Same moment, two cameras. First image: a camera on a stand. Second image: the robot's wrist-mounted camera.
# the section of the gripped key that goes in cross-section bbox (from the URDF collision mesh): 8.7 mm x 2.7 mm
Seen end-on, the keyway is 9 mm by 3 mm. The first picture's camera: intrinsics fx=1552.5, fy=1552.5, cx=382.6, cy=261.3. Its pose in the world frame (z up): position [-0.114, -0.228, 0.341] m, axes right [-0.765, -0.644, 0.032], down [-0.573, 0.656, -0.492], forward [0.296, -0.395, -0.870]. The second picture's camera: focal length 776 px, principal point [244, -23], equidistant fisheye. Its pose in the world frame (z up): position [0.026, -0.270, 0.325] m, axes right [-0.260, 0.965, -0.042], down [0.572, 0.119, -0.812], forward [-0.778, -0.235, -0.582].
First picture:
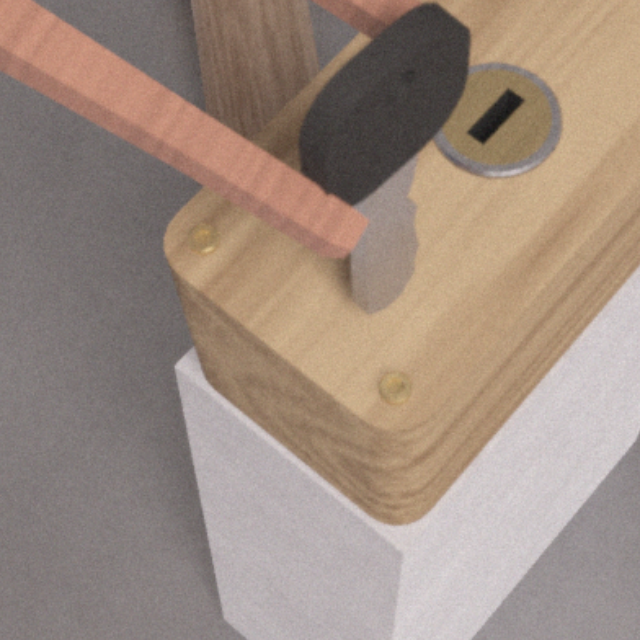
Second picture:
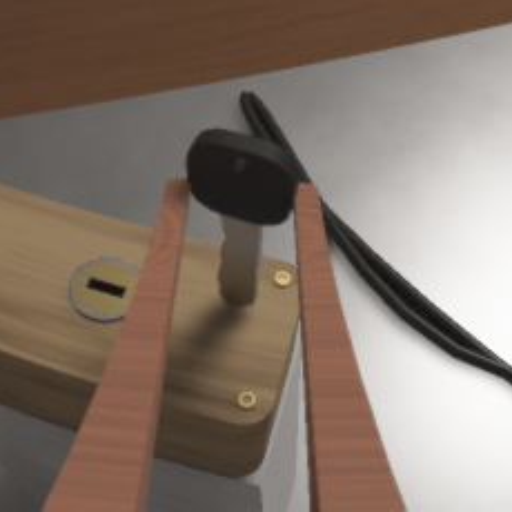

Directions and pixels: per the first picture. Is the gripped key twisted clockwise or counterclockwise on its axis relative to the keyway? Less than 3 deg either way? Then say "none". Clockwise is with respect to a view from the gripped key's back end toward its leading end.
clockwise
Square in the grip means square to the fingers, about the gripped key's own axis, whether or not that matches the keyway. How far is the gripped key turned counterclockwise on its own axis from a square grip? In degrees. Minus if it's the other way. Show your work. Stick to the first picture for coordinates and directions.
Across its leading end, its midline runs from [377, 288] to [393, 302]
Square in the fingers, that would run from [375, 290] to [395, 299]
So it's rolled about 18° clockwise
Answer: -18
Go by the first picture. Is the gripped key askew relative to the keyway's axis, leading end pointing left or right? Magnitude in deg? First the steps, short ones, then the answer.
Leading end at [385, 295]
50 mm back along its center line: [386, 75]
If it were straight, that would be at [378, 72]
The difference has a component of 8.5 px right
At about 10.5 px/mm, that's 8.5 / 10.5 = 0.8 mm
Its back end leans asin(0.8 / 50) = 1° that way, so its leading end points left
Answer: left, 1 deg
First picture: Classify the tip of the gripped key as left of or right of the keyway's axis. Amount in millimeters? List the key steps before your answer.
Leading end at [385, 295], keyway at [495, 116]
Gap along the axis ≈ 0.2 mm
Pushed straight in, it lands at [385, 295]
Its miss has a component of 103.3 px left
Scale that way ≈ 7.83 px/mm
Offset = 103.3 / 7.83 = 13.2 mm
Answer: left, 13.2 mm
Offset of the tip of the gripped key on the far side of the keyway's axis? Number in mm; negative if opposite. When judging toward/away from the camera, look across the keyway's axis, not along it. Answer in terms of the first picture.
-26.6
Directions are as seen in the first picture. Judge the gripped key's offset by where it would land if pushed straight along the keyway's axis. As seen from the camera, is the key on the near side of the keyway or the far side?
near
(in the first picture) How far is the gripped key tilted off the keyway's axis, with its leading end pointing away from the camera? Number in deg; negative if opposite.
0
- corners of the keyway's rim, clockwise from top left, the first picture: [508, 88], [525, 100], [483, 145], [465, 132]
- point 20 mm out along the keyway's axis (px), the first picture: [504, 28]
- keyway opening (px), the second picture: [106, 287]
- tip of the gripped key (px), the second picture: [236, 300]
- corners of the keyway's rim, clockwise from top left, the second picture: [90, 277], [126, 288], [122, 298], [85, 287]
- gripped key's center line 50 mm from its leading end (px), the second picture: [242, 157]
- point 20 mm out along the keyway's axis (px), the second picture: [96, 239]
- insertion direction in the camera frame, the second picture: [-0.03, 0.80, 0.60]
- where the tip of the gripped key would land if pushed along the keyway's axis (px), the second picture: [236, 301]
